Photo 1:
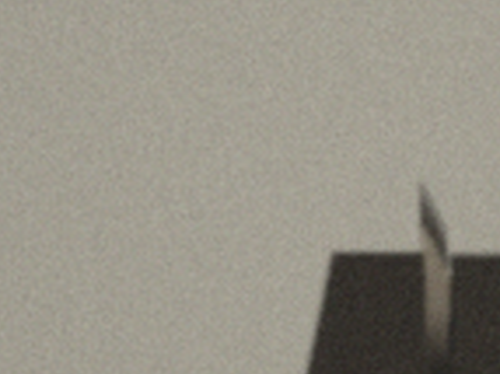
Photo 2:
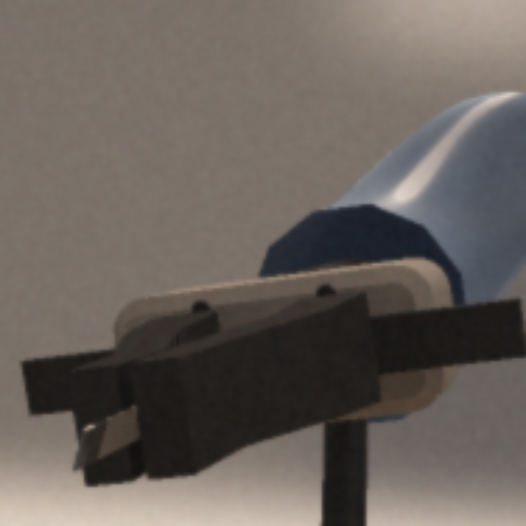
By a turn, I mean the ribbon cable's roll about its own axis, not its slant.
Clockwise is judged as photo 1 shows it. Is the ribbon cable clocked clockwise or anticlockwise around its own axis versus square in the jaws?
anticlockwise

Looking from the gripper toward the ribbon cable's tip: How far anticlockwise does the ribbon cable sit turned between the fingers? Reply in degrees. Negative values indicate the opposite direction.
25
